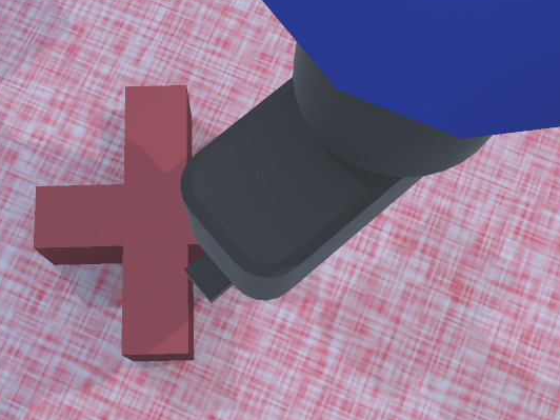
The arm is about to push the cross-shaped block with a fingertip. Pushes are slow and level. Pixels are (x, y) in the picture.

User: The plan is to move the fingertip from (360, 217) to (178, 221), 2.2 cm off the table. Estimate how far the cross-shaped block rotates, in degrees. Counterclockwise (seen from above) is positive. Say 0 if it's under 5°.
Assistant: 0
